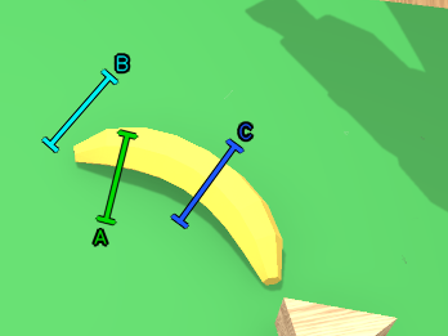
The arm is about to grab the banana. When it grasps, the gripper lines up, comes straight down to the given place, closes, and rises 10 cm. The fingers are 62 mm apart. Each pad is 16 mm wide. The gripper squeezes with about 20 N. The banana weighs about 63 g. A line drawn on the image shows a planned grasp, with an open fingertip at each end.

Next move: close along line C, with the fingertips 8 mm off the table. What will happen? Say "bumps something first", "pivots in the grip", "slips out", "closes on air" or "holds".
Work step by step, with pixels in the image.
Open fingertips: (179, 221) and (234, 146)
Way in: clear.
The fingers overlap it by 18 mm from their tips.
Width at the pads: 31 mm
Once gripped, the pads press on it head-on.
Weight: about 63 g
Center of mass: (192, 181), 7 mm horizontally from the middle of where it's gripped
The pads can hold that.
Answer: holds
